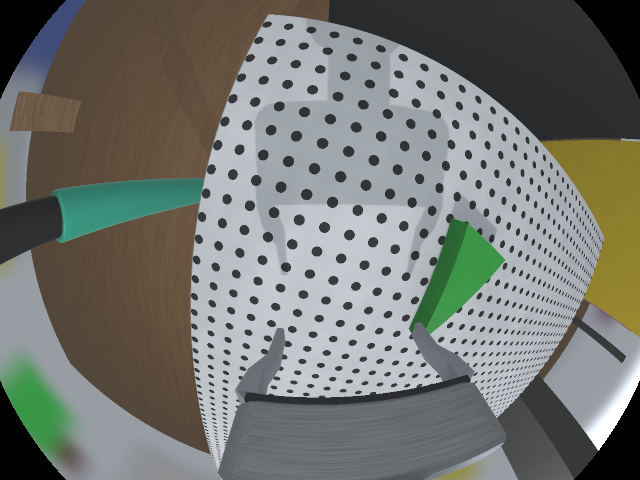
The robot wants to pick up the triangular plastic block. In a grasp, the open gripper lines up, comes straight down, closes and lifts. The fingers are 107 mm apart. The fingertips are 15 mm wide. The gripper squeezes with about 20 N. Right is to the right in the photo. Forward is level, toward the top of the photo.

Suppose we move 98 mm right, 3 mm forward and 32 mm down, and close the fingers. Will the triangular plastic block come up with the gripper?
Yes

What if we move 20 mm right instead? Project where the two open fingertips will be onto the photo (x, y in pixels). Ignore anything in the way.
[309, 336] and [433, 327]

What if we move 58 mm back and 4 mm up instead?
[289, 382] and [400, 376]

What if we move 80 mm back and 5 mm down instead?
[292, 388] and [394, 383]
